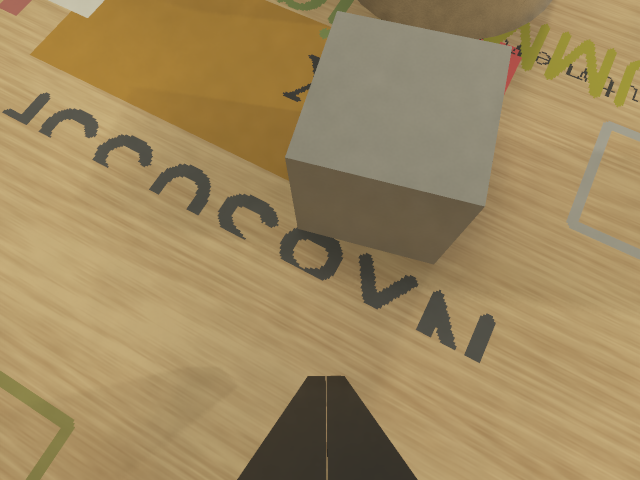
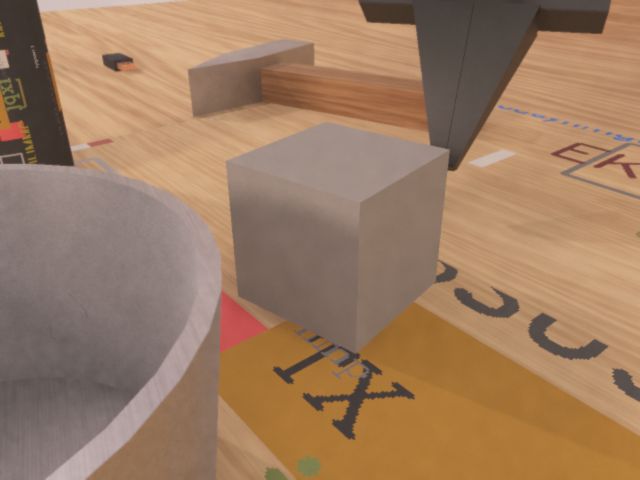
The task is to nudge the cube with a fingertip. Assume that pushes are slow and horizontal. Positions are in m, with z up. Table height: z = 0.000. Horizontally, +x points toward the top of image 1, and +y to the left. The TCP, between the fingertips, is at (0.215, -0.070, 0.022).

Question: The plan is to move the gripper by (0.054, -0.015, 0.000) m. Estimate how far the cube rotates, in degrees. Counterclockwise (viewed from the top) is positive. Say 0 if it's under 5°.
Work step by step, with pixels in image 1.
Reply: The push goes from (326, 384) to (375, 196).
In image 1, it goes mostly up.
The center of mass is at (390, 150). Projected to the push's height, it's at (389, 154).
The push's line passes through the center of mass.
Pushing up, through the center of mass, slides it with almost no turn.
Answer: 0

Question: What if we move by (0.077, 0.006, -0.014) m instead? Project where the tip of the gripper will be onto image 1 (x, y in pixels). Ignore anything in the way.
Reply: (309, 156)

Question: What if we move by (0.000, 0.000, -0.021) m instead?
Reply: (326, 384)

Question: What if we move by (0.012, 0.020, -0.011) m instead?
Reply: (258, 341)
